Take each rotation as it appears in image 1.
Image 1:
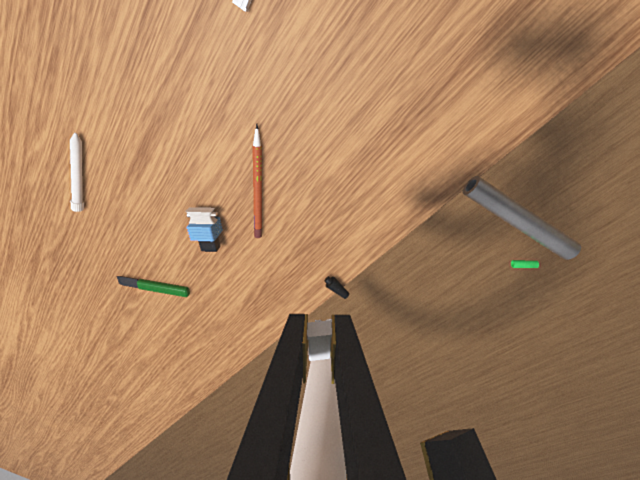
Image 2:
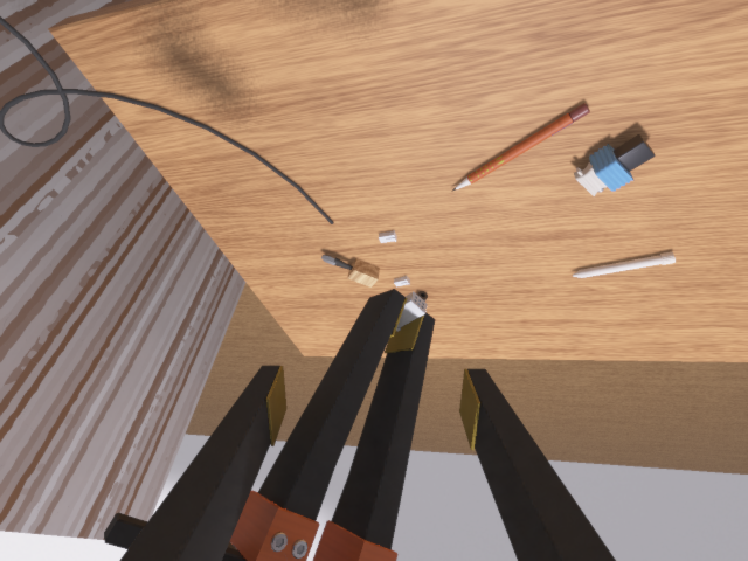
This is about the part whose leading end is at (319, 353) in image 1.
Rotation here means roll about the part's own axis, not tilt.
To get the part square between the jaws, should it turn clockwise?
yes
